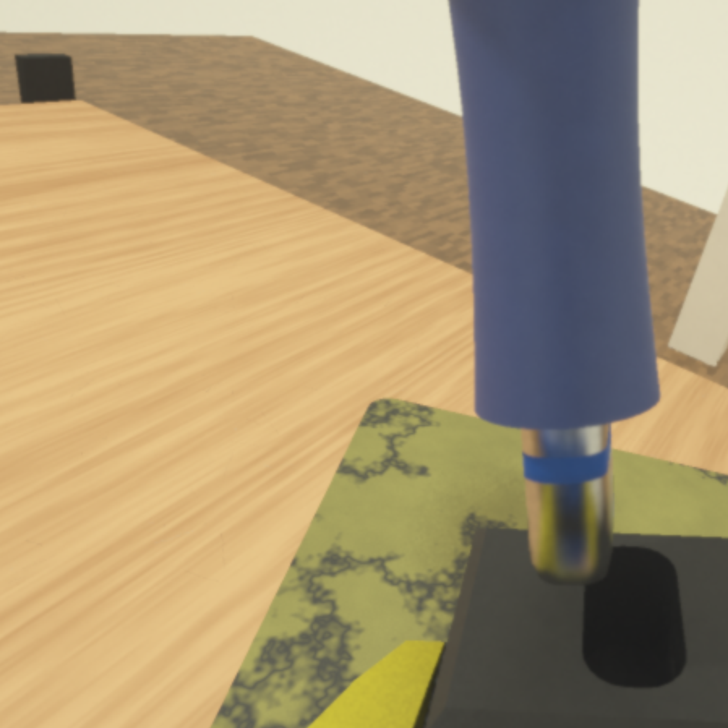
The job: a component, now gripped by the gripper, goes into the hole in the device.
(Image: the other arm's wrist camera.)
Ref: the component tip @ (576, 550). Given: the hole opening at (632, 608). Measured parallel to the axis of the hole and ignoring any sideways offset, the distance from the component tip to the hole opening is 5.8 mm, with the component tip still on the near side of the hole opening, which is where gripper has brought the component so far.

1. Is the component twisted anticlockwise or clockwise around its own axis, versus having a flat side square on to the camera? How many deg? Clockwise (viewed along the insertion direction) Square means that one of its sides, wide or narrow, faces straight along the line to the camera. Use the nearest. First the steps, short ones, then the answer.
Across its tip, its midline runs from (544, 550) to (609, 549)
Square to the camera, that would run from (544, 552) to (609, 548)
So it's rolled about 6° clockwise
=> Clockwise, 6°
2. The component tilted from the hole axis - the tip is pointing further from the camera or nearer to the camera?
Nearer
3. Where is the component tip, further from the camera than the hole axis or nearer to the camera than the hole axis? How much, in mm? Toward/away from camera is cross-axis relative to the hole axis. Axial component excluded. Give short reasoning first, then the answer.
Tip at (576, 550), hole at (632, 608)
Gap along the axis ≈ 5.8 mm
Pushed straight in, it lands at (575, 594)
Its miss has a component of 11.0 px further from the camera
Scale that way ≈ 7.17 px/mm
Offset = 11.0 / 7.17 = 1.5 mm
=> Further, 1.5 mm
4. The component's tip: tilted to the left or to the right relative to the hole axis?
Right
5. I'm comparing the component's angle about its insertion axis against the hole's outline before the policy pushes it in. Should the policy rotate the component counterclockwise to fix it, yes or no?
Yes.
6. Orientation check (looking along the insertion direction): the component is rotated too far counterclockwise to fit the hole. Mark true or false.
False
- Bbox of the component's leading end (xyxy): [538, 521, 610, 585]
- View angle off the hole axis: 45°
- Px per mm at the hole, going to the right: 10.0
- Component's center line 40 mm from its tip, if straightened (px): (584, 124)
